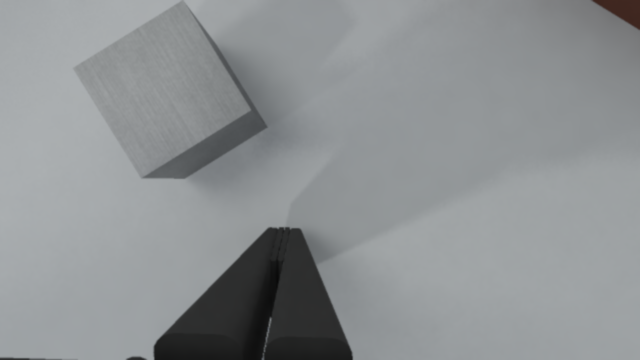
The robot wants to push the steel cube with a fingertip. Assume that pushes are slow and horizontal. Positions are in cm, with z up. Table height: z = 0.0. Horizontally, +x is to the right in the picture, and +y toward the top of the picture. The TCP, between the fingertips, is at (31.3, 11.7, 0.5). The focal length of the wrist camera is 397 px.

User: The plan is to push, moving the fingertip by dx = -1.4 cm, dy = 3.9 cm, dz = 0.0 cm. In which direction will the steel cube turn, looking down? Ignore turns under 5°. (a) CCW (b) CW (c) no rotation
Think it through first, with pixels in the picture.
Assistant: The push goes from (284, 252) to (238, 127).
In the picture, it goes mostly up.
The center of mass is at (183, 101). Projected to the push's height, it's at (196, 109).
The push's line passes right of the center of mass.
Pushing up, right of the center of mass, turns it counterclockwise.
Answer: a
